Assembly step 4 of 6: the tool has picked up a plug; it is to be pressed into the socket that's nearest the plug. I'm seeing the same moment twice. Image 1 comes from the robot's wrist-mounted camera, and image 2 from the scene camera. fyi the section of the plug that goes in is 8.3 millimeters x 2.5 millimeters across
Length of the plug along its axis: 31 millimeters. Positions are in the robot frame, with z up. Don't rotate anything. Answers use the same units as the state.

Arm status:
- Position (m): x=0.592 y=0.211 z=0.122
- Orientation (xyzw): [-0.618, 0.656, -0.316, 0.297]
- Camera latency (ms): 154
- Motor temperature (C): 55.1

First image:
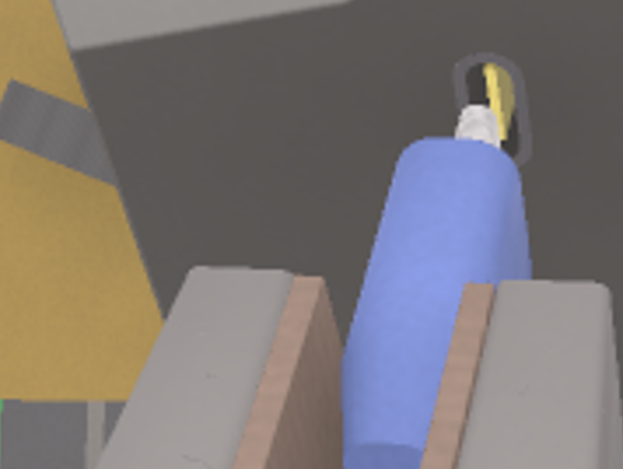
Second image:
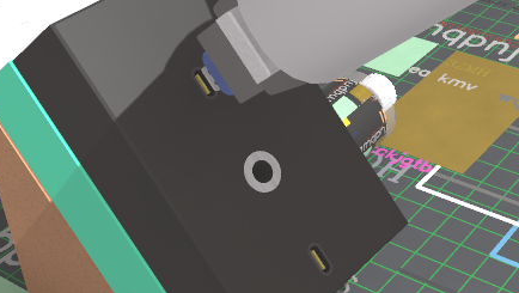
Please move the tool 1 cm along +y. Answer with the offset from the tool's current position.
x=0.000 y=0.010 z=0.000
